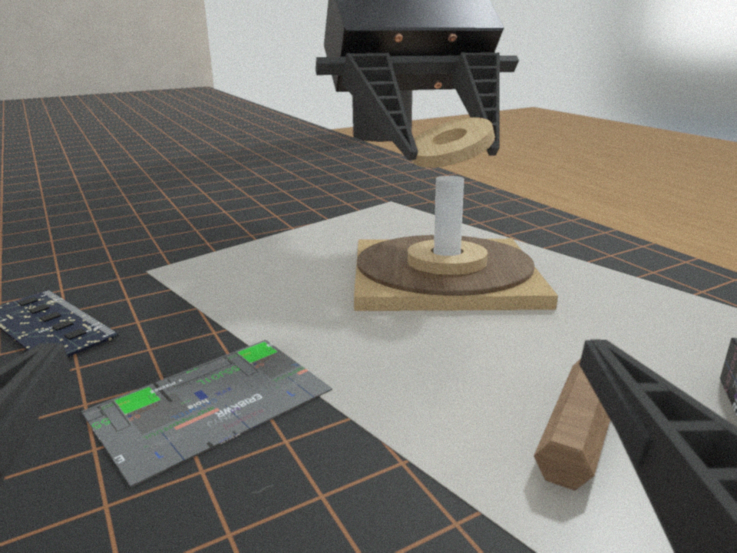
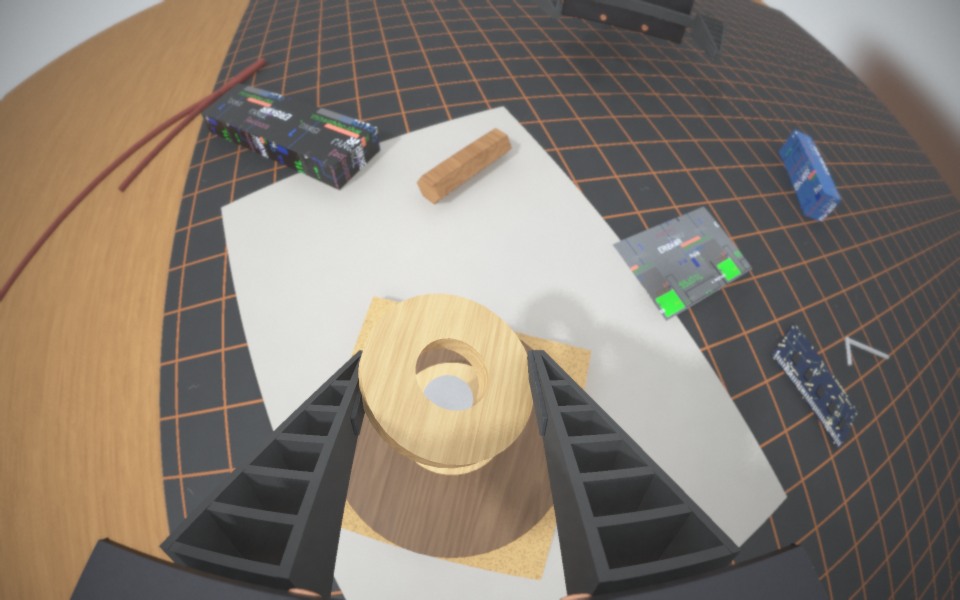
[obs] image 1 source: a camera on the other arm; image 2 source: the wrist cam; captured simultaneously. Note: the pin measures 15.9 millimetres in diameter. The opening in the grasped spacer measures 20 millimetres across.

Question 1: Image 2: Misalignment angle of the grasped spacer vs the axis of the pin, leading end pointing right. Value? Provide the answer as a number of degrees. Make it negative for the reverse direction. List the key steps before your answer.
Leading end at x=444, y=382
10 mm back along its center line: x=456, y=369
If it were straight, that would be at x=443, y=373
The difference has a component of 13.5 px right
At about 3.99 px/mm, that's 13.5 / 3.99 = 3.4 mm
Its rear end leans asin(3.4 / 10) = 20° that way, so its leading end points left
Answer: -20

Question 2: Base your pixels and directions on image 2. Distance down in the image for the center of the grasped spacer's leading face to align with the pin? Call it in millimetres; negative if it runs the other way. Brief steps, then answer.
Leading end at x=444, y=382, pin at x=447, y=399
Gap along the axis ≈ 17.5 mm
Pushed straight on, it lands at x=447, y=393
Its miss has a component of 5.7 px up in the image
Scale that way ≈ 3.13 px/mm
Offset = 5.7 / 3.13 = 1.8 mm
Answer: +1.8

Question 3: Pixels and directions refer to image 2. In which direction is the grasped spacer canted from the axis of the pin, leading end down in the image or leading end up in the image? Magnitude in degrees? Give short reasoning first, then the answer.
Leading end at x=444, y=382
10 mm back along its center line: x=456, y=369
If it were straight, that would be at x=443, y=373
The difference has a component of 4.8 px up in the image
At about 3.86 px/mm, that's 4.8 / 3.86 = 1.2 mm
Its rear end leans asin(1.2 / 10) = 7° that way, so its leading end points down in the image
Answer: 7° down
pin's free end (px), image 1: x=449, y=178
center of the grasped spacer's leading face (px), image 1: x=452, y=147
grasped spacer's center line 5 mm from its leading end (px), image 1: x=450, y=139
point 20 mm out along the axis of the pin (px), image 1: x=451, y=142
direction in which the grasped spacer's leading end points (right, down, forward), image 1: [0.31, 0.80, 0.51]
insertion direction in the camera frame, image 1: [0.01, 0.94, 0.34]
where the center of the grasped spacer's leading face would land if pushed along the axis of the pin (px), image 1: x=451, y=178

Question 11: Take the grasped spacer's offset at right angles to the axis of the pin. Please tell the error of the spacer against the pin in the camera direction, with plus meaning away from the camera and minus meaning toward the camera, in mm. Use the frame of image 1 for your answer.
-1.7 mm

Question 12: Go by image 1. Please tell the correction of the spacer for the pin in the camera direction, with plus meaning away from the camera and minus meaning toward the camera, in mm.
+1.7 mm
